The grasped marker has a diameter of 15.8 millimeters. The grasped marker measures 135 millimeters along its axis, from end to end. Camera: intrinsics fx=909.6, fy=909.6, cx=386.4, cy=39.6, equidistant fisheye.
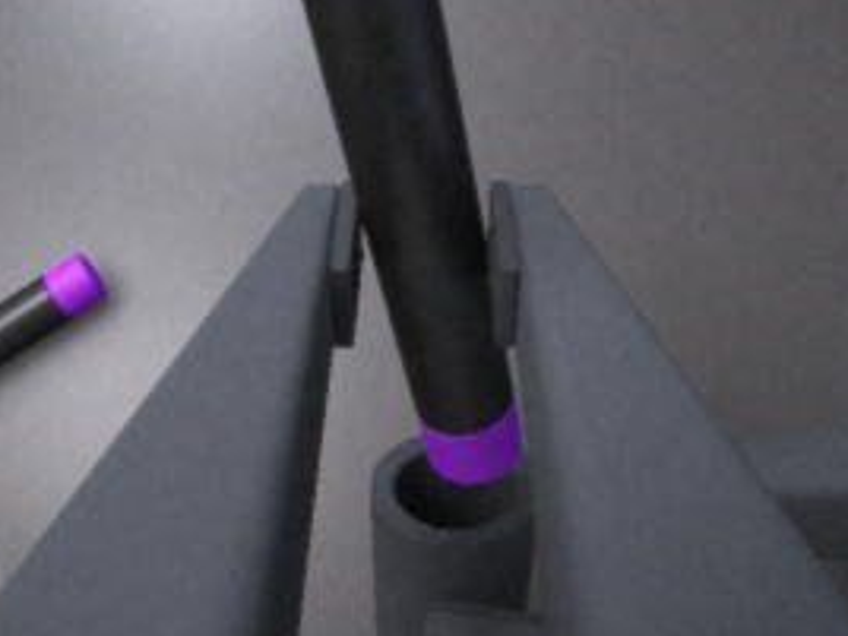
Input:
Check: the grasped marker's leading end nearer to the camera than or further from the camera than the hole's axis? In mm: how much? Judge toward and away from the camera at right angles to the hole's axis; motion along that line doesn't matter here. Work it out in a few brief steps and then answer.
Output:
Leading end at (476, 449), hole at (455, 484)
Gap along the axis ≈ 10.2 mm
Pushed straight in, it lands at (474, 491)
Its miss has a component of 6.5 px nearer to the camera
Scale that way ≈ 3.9 px/mm
Offset = 6.5 / 3.9 = 1.7 mm
So: nearer, 1.7 mm
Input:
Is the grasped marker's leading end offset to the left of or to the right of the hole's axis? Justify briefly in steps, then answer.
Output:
Leading end at (476, 449), hole at (455, 484)
Gap along the axis ≈ 10.2 mm
Pushed straight in, it lands at (474, 491)
Its miss has a component of 18.4 px to the right
Scale that way ≈ 5.76 px/mm
Offset = 18.4 / 5.76 = 3.2 mm
So: right
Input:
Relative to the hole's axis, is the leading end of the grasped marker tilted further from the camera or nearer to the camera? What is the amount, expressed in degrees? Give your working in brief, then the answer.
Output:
If it were straight, the grasped marker would be seen about 48° from end-on
It's seen about 39° from end-on
Its back end leans 48 - 39 = 9° nearer to the camera, so its leading end points further from the camera
So: further, 9°
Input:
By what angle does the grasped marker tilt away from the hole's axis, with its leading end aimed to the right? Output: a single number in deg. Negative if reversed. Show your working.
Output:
Leading end at (476, 449)
50 mm back along its center line: (422, 219)
If it were straight, that would be at (487, 183)
The difference has a component of 62.5 px to the left
At about 7.3 px/mm, that's 62.5 / 7.3 = 8.6 mm
Its back end leans asin(8.6 / 50) = 10° that way, so its leading end points to the right
So: 10
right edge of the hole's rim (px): (517, 485)
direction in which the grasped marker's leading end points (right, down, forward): [0.20, 0.88, 0.42]
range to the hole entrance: 16.5 cm
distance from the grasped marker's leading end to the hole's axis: 3.6 mm
